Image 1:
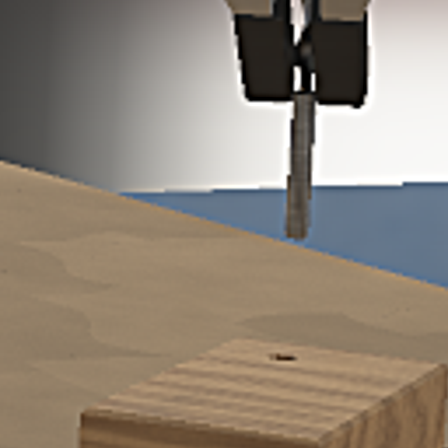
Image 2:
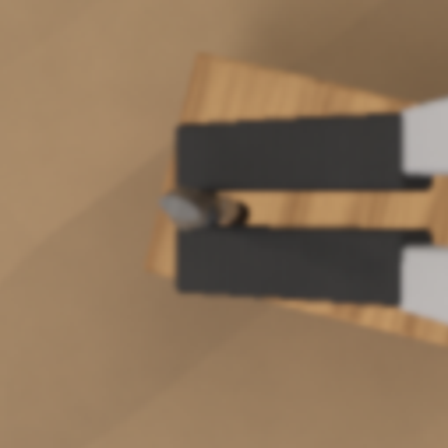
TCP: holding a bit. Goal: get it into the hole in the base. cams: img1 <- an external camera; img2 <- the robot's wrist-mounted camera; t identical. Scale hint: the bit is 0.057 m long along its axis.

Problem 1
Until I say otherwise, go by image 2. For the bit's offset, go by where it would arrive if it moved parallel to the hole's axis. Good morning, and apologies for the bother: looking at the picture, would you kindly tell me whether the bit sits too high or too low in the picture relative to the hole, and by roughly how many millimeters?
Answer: Too high, by 1.0 mm
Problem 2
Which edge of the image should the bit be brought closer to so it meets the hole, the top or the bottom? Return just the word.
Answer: bottom
